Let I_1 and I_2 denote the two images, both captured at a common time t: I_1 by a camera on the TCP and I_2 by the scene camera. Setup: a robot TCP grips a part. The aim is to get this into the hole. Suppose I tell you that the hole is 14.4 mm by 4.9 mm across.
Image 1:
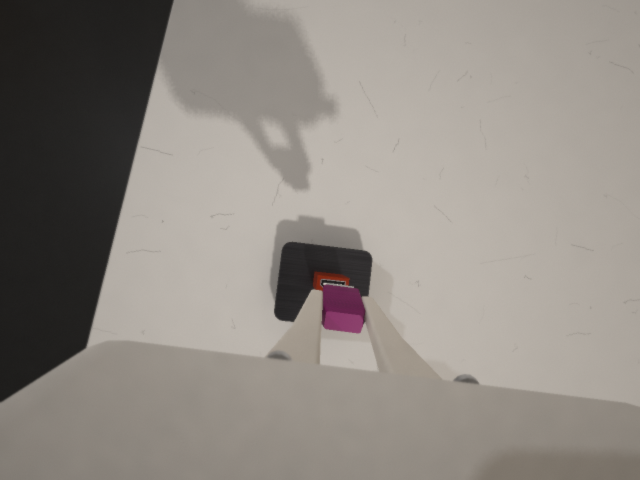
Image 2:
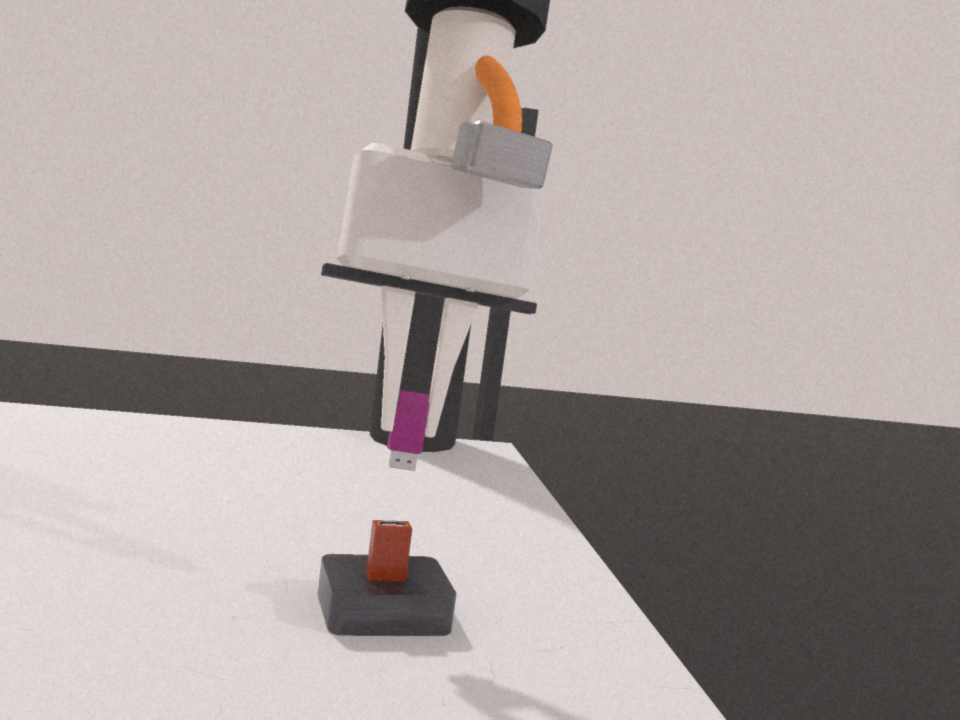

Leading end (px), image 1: (339, 288)
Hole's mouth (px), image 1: (332, 284)
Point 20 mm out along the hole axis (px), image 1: (337, 289)
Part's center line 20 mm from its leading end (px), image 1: (341, 303)
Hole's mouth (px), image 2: (392, 523)
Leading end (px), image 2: (401, 468)
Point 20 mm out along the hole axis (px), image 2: (397, 487)
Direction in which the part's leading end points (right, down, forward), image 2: [-0.16, 0.99, -0.04]
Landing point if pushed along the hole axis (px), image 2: (394, 524)
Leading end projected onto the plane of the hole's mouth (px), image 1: (331, 282)
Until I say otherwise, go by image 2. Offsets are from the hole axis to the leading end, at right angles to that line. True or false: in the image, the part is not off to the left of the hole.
True
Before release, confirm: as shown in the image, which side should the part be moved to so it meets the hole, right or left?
Left
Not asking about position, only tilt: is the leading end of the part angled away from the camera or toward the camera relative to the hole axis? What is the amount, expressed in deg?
12 degrees toward
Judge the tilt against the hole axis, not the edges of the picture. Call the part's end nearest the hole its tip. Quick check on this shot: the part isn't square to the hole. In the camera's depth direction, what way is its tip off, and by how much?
Toward the camera, 12°
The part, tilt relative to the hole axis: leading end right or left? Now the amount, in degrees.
2 degrees left
